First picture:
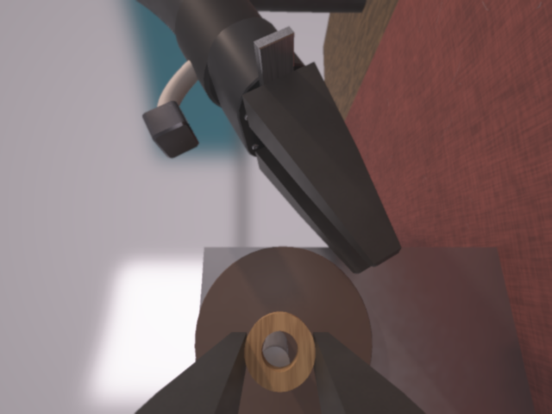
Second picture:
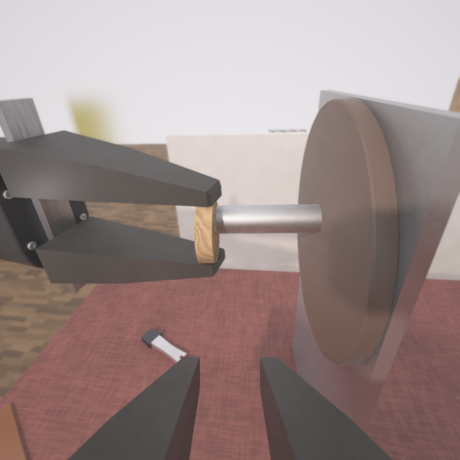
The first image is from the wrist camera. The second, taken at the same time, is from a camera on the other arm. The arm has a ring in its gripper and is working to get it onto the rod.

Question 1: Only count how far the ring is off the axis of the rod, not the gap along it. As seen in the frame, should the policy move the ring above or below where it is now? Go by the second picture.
Above
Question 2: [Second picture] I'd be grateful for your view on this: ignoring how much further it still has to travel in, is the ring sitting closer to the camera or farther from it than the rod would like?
closer
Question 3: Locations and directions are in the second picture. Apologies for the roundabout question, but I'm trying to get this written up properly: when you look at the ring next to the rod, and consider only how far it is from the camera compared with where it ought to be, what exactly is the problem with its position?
It's too close to the camera
